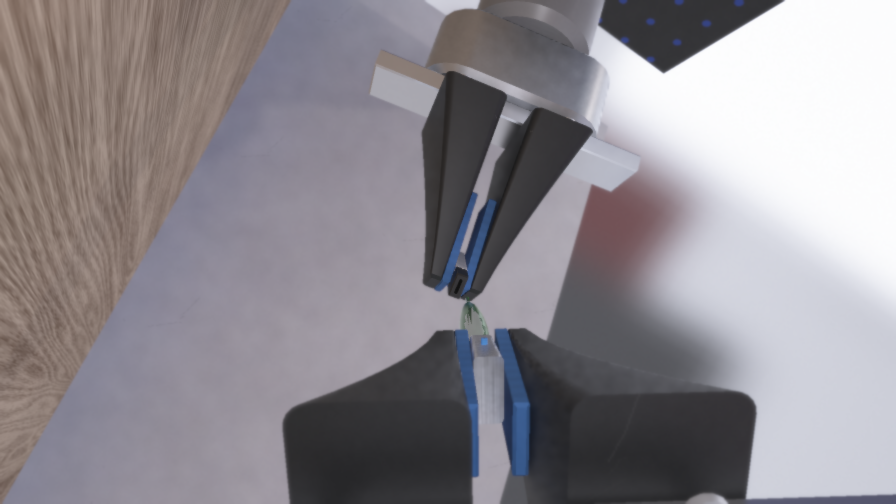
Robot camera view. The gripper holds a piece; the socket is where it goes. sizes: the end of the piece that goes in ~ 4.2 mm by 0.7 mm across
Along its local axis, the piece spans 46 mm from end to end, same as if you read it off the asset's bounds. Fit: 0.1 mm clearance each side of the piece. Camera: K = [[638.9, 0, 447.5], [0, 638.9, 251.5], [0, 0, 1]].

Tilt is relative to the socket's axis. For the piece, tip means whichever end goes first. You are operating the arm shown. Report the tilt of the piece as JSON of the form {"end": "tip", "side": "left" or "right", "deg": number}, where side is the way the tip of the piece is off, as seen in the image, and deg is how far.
{"end": "tip", "side": "left", "deg": 2}

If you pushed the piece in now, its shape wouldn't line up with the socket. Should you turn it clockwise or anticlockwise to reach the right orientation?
Turn it clockwise.

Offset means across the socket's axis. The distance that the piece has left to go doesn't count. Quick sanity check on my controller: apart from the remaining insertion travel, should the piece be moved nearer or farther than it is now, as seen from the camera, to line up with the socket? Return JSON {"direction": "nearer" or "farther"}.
{"direction": "farther"}

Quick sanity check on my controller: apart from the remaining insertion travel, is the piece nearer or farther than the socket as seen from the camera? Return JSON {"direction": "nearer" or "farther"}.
{"direction": "nearer"}

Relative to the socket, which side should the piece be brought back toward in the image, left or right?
Left

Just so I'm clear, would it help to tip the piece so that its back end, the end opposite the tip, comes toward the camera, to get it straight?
No
